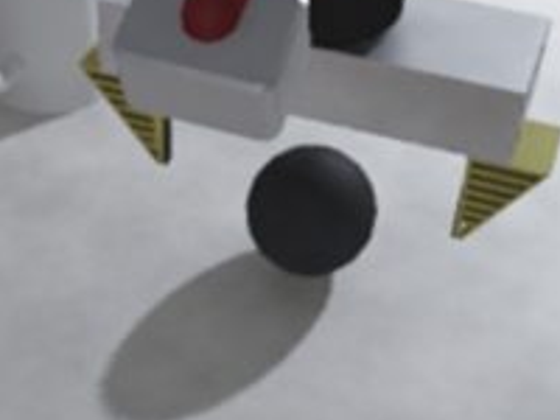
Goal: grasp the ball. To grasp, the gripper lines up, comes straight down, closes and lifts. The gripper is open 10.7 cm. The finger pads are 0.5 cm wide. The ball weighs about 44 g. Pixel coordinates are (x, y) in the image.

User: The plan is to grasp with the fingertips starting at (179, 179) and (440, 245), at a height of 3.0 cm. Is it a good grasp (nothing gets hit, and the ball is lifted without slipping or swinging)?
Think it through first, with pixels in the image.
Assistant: Way in: clear.
The fingers overlap it by 2.2 cm from their tips.
Width at the pads: 4.9 cm
Once gripped, the pads press on it about 15° from head-on.
Weight: about 44 g
Center of mass: (311, 210), 0.6 cm horizontally from the middle of where it's gripped
The pads can hold that.
Answer: Yes
